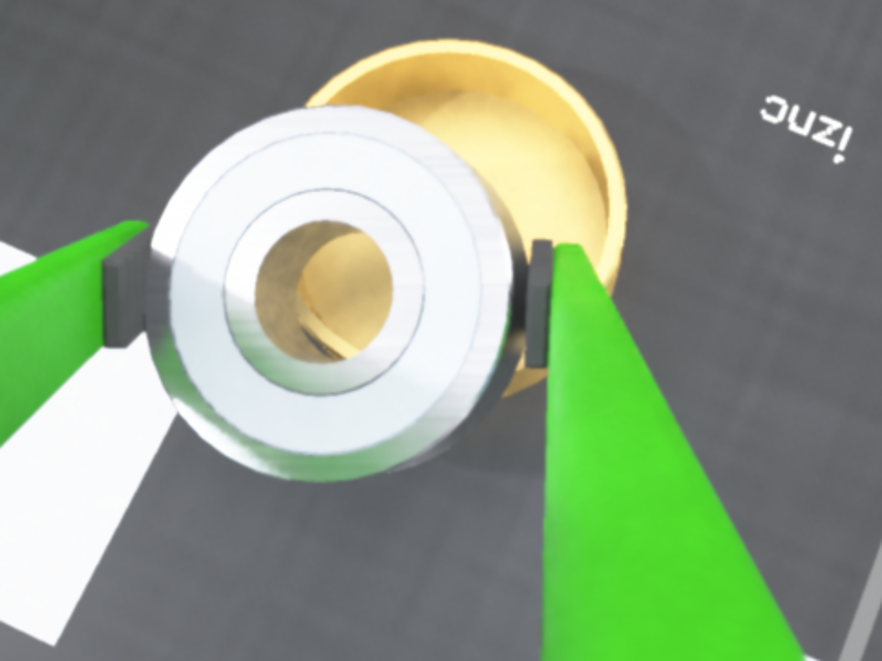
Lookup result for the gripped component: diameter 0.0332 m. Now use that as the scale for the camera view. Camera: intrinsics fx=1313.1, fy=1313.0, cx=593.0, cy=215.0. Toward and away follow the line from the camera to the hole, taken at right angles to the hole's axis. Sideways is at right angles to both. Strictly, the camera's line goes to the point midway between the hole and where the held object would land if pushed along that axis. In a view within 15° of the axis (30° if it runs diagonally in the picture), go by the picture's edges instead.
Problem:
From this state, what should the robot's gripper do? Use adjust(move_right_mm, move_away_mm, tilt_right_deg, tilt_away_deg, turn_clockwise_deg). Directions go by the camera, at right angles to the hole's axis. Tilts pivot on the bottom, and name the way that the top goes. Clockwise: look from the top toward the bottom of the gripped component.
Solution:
adjust(11.3, 6.5, 11, 4, 0)
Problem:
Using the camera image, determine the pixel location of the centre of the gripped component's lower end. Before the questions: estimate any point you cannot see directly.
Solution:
(360, 298)
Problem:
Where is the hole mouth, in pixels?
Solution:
(444, 205)
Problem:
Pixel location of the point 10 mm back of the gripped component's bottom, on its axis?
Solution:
(327, 292)
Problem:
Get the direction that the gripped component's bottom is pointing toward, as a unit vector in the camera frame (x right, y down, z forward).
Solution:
[0.11, 0.12, 0.99]
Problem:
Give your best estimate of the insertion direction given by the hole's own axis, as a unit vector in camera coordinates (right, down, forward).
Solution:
[-0.02, 0.27, 0.96]
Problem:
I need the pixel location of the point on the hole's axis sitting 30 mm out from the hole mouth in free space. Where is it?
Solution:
(410, 100)
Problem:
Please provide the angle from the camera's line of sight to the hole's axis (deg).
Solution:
17
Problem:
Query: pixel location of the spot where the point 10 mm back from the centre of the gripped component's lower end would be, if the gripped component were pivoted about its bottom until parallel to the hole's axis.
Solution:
(342, 274)
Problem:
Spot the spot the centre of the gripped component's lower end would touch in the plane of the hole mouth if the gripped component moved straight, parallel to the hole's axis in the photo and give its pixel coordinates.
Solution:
(368, 310)
